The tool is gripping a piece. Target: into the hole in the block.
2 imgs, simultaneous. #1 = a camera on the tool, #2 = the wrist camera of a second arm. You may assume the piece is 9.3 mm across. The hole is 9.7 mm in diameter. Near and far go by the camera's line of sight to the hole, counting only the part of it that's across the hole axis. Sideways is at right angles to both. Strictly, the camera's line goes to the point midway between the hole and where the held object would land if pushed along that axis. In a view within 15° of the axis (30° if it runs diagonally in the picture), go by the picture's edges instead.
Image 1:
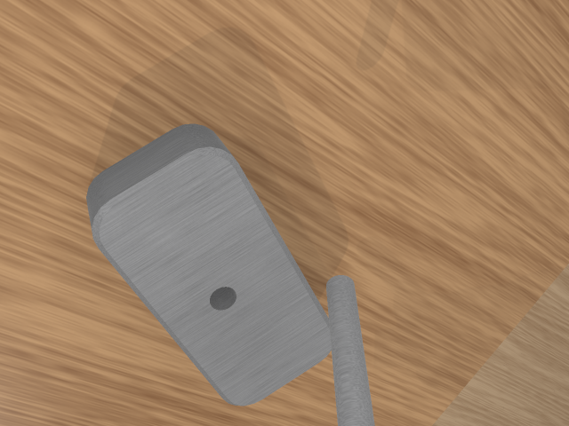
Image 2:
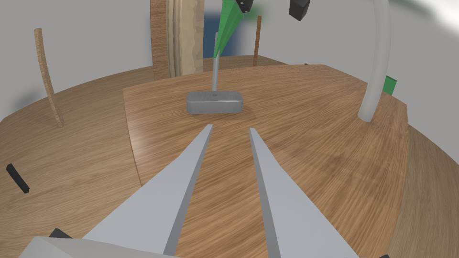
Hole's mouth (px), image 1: (223, 298)
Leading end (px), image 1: (340, 286)
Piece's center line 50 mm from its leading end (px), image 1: (354, 410)
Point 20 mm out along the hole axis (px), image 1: (239, 332)
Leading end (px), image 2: (214, 90)
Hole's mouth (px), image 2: (214, 94)
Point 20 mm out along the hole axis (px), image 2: (215, 85)
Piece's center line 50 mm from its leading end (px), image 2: (216, 61)
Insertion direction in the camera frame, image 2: [-0.06, 0.82, 0.56]
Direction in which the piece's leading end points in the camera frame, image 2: [-0.07, 0.97, 0.23]
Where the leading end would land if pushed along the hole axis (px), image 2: (213, 102)
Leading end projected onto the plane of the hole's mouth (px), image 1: (313, 251)
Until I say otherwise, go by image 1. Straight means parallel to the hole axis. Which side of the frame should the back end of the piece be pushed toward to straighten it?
Right
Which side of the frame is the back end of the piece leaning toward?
Left
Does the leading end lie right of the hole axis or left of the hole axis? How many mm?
Right, 36 mm
